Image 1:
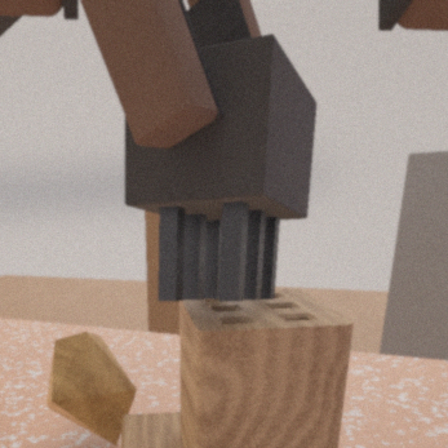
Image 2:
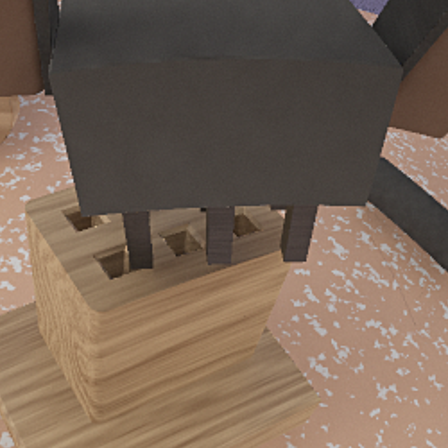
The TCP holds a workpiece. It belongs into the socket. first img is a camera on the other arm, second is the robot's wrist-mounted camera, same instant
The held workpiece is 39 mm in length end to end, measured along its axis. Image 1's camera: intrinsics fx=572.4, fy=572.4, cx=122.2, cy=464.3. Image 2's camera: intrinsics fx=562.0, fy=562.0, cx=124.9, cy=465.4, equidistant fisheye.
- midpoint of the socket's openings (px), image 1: (254, 306)
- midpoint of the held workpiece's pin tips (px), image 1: (220, 300)
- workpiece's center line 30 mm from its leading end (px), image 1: (227, 135)
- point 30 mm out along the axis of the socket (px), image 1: (262, 146)
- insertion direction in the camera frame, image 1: [0.05, 0.90, 0.44]
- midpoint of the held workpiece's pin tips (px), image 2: (213, 229)
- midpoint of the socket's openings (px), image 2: (164, 217)
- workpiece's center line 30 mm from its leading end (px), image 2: (215, 70)
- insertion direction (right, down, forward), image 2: [-0.05, 0.39, 0.92]
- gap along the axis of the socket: 2.6 mm
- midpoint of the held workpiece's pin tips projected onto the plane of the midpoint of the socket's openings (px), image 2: (211, 240)
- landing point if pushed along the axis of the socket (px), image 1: (220, 312)
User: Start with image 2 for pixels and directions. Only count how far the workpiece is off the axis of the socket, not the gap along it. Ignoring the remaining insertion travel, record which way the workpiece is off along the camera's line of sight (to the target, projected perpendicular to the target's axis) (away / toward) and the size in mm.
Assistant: Toward, 3.4 mm
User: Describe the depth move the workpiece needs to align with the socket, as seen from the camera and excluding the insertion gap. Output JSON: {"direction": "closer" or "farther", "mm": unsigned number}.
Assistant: {"direction": "farther", "mm": 3.4}
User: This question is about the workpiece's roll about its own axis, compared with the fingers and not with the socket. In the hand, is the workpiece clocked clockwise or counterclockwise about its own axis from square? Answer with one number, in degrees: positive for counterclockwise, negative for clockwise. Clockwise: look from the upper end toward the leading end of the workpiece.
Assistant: 0
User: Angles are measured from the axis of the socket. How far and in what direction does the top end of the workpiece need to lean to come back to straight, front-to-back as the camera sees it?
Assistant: 4° away from the camera
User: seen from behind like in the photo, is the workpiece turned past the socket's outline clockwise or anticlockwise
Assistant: clockwise
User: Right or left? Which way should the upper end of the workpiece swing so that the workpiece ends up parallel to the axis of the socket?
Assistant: right
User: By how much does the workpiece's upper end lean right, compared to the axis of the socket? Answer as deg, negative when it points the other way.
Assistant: -9
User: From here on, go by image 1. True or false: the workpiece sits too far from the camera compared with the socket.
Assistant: False
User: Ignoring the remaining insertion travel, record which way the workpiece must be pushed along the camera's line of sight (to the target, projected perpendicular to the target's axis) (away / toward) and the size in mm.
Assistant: Away, 5.7 mm
